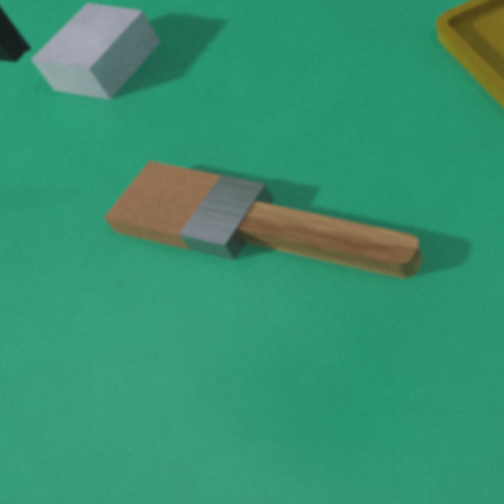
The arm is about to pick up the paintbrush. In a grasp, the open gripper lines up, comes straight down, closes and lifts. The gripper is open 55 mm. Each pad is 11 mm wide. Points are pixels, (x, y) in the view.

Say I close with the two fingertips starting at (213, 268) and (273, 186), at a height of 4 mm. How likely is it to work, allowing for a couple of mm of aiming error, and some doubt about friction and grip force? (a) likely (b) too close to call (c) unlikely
a
